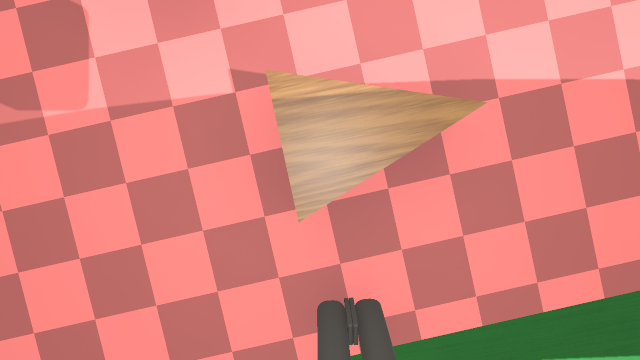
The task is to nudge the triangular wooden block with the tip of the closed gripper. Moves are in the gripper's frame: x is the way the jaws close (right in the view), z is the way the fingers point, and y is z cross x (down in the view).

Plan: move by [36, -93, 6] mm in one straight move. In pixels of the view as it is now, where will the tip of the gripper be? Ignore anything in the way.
[452, 56]

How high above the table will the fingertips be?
28 mm

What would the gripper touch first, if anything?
The triangular wooden block
